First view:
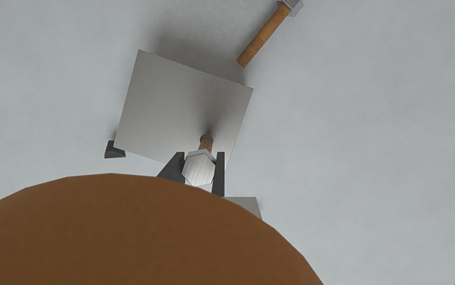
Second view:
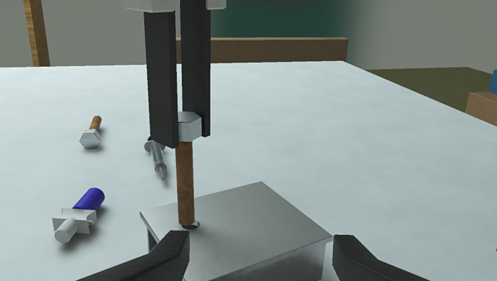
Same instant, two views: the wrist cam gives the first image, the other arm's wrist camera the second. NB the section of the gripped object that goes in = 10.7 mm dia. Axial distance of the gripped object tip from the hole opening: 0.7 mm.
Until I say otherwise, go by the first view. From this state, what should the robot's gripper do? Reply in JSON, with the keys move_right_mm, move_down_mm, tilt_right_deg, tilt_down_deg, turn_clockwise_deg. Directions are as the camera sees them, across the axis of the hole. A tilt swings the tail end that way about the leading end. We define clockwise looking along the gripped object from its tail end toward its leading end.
{"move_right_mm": 0.2, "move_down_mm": -4.1, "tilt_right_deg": -1, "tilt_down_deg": 0, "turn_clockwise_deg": 0}
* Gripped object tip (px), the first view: (206, 145)
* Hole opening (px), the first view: (206, 140)
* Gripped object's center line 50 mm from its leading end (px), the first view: (201, 160)
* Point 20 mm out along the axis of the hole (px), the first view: (204, 145)
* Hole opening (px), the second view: (190, 224)
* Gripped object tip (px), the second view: (186, 220)
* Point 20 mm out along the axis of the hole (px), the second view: (190, 197)
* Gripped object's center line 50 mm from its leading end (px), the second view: (184, 152)
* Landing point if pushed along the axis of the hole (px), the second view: (186, 221)
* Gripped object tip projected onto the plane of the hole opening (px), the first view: (206, 145)
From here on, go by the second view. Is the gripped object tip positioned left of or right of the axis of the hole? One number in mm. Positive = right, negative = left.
-2.6
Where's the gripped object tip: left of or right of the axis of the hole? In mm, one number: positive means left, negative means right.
2.6
